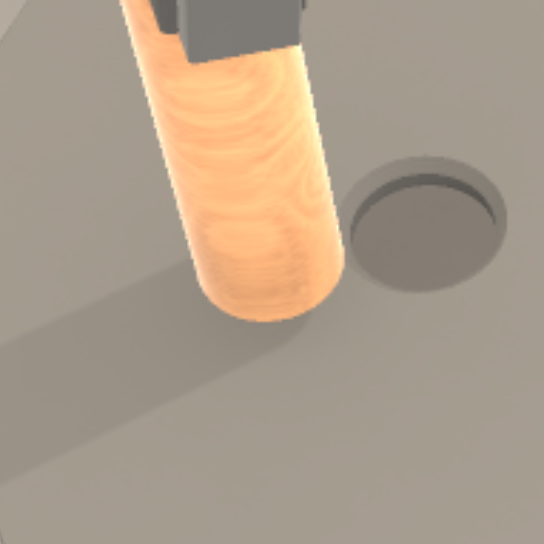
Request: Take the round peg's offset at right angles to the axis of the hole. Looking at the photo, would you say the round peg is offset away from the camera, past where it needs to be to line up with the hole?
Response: No
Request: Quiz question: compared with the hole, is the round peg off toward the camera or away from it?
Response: Toward it
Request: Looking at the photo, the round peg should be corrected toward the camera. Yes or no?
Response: No
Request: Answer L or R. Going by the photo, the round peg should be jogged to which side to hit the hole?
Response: R
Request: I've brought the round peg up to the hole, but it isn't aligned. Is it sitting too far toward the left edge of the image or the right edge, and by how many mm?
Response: The left edge, 15.9 mm
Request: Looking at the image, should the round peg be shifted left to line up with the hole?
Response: No
